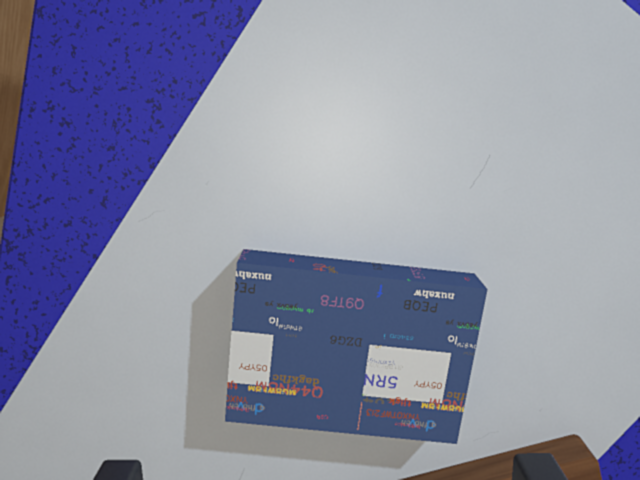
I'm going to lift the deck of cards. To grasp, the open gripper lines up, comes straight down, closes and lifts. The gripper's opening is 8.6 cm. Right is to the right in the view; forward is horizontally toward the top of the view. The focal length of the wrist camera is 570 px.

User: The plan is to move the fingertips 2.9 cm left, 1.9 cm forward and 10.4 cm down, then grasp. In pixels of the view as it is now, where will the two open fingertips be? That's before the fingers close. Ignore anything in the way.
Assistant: [145, 265] and [359, 261]

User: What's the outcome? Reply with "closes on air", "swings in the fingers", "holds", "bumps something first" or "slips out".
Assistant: bumps something first

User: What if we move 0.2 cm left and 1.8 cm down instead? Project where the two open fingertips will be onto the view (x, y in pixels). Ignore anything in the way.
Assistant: [155, 432] and [479, 427]

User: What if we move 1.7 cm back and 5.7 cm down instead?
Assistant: [198, 409] and [452, 405]

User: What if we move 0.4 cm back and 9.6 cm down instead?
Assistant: [216, 326] and [432, 323]
